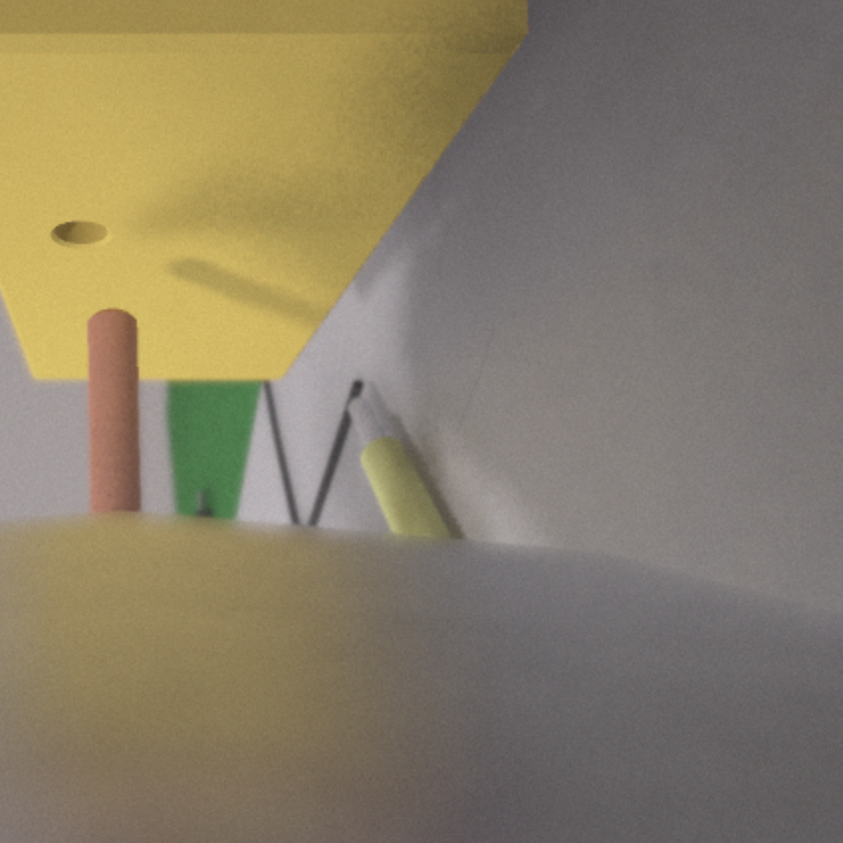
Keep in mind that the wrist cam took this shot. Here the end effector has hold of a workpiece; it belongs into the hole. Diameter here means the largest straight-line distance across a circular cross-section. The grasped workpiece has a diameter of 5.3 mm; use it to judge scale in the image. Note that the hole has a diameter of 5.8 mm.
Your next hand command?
Tilt the workpiece's back end 4.7° further from the camera, pivoting on its tip. Move the workpiece 3.3 mm to the left. Then slide it straight in.
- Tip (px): (112, 316)
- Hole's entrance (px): (81, 235)
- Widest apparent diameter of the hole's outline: 54 px
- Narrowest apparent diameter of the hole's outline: 25 px
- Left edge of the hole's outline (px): (54, 235)
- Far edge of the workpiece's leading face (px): (111, 324)
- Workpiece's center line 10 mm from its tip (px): (114, 406)
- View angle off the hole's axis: 64.6°
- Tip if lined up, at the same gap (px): (80, 317)
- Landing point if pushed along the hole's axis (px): (112, 234)
